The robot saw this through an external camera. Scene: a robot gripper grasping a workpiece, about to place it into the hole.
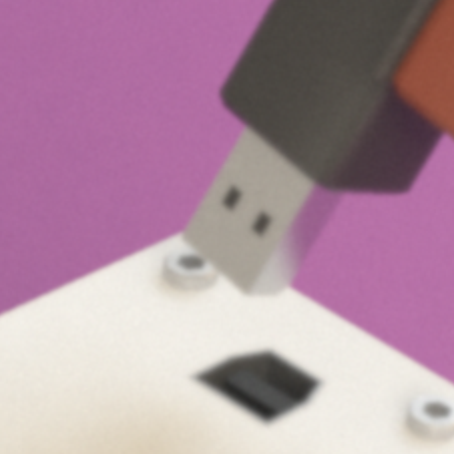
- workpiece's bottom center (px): (238, 269)
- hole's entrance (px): (262, 383)
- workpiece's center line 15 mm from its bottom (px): (329, 116)
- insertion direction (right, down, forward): [-0.14, 0.84, 0.53]
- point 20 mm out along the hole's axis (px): (284, 176)
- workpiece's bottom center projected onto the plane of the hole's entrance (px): (227, 377)

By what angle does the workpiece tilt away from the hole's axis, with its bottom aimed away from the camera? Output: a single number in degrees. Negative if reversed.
-11

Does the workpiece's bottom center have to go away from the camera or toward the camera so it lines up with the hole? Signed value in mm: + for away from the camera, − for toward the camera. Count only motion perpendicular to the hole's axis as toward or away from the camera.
0

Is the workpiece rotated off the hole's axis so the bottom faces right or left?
left
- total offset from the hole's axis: 3 mm
